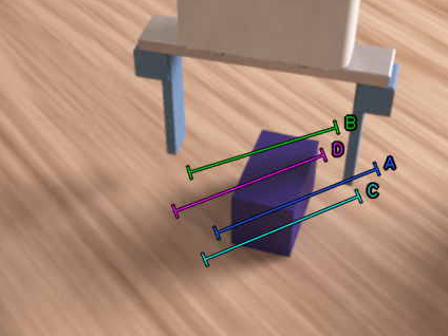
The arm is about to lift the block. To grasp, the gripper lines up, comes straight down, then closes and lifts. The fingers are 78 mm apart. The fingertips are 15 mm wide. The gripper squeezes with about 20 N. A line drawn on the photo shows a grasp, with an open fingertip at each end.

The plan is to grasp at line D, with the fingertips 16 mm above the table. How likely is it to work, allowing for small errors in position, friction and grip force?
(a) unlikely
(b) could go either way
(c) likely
c
